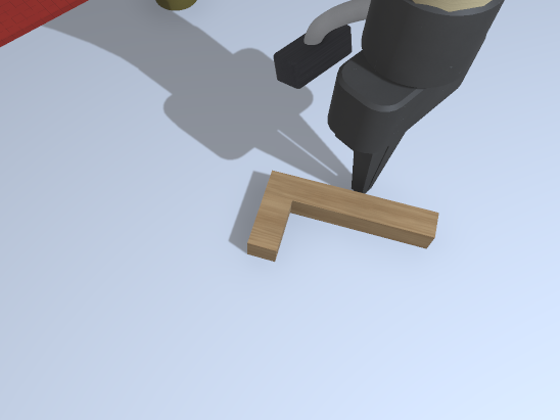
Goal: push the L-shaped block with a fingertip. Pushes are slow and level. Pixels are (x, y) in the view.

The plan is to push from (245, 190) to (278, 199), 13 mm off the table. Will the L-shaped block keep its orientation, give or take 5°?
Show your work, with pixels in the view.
In the view, it goes mostly right.
The center of mass is at (328, 213).
The push's line passes through the center of mass.
Pushing right, through the center of mass, slides it with almost no turn.
Answer: Yes.
